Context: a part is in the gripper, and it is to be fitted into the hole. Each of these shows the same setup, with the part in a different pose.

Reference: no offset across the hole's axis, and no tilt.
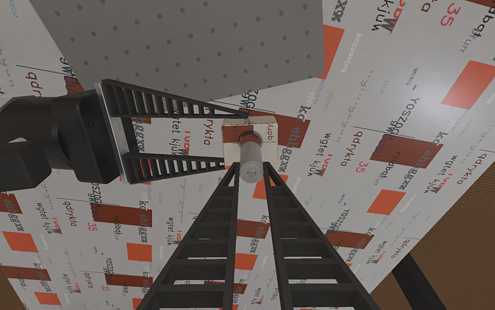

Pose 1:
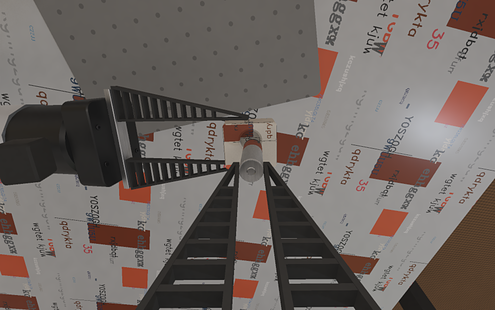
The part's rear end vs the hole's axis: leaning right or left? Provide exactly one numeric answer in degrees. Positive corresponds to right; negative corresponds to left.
-2

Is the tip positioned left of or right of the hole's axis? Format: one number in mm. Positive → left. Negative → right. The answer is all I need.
-2

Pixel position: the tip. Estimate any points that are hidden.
[252, 147]

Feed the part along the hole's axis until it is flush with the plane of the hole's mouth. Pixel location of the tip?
[252, 145]

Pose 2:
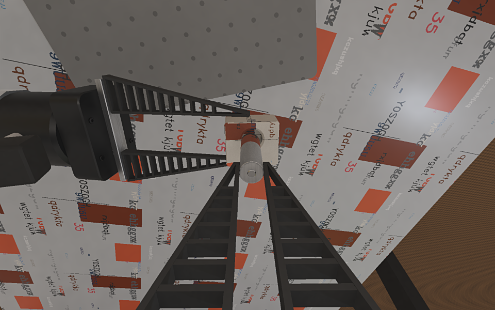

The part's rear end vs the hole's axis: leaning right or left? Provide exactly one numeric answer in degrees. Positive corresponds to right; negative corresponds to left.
-3

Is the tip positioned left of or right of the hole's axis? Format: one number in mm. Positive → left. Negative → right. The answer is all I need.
+2

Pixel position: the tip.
[250, 142]

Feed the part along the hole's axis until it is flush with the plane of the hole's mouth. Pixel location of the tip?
[249, 139]

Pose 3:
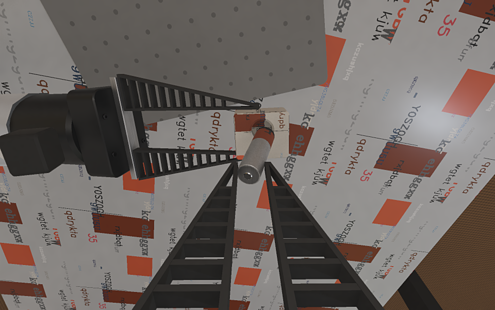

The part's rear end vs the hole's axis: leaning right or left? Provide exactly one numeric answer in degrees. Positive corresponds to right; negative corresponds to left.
-15

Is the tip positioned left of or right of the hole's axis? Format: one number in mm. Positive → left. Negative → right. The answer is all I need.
-2

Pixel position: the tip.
[265, 135]

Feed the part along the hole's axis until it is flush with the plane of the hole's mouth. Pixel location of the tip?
[264, 132]

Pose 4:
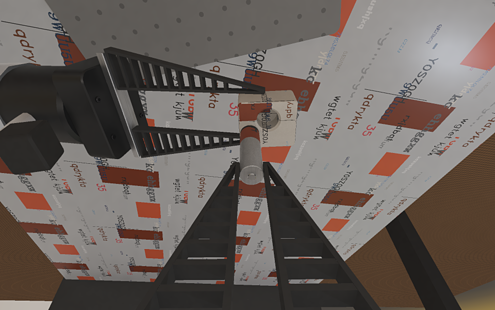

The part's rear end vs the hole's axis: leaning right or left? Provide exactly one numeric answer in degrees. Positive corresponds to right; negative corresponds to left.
+1

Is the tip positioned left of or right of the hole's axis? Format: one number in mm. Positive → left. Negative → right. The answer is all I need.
+14

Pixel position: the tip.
[249, 133]

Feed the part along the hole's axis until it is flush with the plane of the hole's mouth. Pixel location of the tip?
[249, 132]

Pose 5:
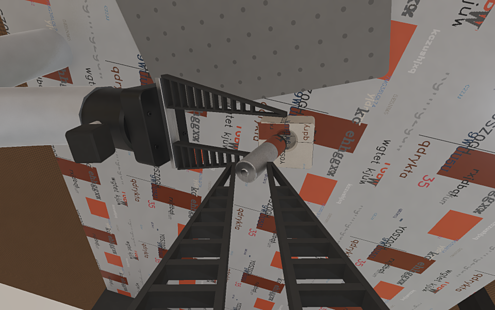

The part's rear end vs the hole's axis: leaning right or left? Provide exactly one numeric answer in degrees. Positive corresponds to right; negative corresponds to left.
-14

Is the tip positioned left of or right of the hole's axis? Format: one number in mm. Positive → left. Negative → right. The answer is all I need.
+5

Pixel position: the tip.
[277, 143]

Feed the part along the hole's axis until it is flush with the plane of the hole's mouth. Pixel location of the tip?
[279, 139]

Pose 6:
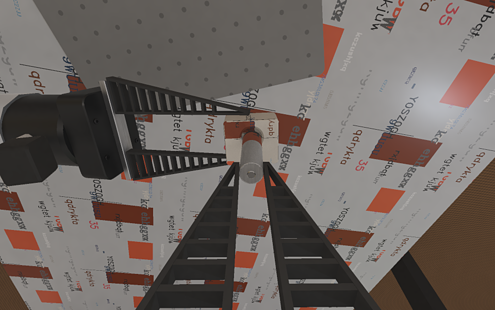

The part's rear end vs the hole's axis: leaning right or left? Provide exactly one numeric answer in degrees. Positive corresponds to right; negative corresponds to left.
-2

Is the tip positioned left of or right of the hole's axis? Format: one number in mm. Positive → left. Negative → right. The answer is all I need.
0

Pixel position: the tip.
[252, 139]

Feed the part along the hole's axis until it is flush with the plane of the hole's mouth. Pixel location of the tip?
[251, 136]

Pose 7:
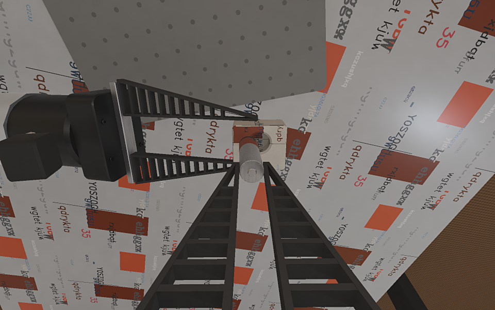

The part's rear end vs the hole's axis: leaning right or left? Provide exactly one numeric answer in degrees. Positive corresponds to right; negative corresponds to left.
+2

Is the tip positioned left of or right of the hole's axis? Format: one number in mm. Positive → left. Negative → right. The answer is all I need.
+9

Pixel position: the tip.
[248, 145]

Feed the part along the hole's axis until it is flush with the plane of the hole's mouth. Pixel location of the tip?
[248, 143]
